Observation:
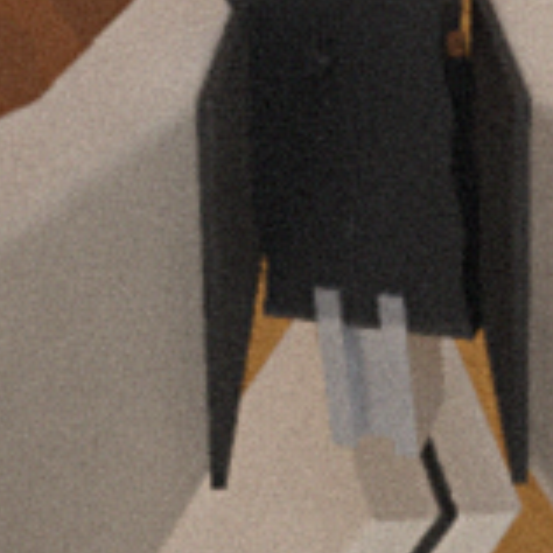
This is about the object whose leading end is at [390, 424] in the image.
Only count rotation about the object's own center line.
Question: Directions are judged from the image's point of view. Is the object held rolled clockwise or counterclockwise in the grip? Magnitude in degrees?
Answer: clockwise, 21 degrees
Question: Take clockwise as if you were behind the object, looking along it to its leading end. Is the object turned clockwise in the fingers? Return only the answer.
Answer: yes
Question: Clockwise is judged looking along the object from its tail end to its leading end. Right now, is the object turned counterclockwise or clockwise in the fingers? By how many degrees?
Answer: clockwise, 21 degrees
